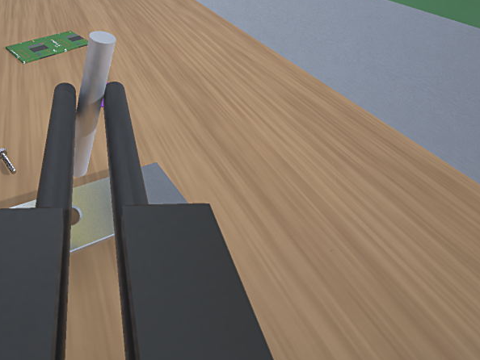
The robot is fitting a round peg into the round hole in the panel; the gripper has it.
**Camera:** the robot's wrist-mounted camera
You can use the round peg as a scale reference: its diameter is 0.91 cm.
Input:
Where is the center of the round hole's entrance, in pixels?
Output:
(70, 214)
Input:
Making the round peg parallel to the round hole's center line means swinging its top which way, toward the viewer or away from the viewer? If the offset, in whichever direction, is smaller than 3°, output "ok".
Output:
ok
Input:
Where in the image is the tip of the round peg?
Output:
(76, 168)
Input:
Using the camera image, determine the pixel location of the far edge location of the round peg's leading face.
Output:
(77, 160)
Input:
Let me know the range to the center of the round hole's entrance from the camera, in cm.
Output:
17.1 cm
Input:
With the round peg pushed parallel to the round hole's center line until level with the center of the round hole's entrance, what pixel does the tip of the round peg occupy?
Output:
(74, 215)
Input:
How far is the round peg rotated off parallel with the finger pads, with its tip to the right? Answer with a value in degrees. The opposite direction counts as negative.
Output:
-10
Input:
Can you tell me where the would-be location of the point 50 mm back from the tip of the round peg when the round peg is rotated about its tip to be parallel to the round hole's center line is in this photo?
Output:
(81, 70)
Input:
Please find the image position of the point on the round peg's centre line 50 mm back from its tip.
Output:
(95, 74)
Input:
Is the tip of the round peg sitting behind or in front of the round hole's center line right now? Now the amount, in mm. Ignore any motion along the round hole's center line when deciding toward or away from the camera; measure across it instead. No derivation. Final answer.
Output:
In front, 0.4 mm
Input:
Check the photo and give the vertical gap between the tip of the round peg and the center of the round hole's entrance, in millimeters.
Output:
32.5 mm
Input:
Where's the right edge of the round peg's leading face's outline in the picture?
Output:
(87, 169)
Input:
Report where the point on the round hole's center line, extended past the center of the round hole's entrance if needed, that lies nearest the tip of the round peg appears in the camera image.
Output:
(72, 167)
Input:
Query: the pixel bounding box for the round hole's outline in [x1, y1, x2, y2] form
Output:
[60, 206, 79, 224]
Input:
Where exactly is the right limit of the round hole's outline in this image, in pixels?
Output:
(79, 215)
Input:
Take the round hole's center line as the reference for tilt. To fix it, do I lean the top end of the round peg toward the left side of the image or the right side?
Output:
Left side
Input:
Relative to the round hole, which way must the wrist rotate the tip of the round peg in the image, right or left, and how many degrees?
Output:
Right, 6 degrees
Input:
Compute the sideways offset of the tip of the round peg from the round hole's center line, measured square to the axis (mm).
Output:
2.2 mm
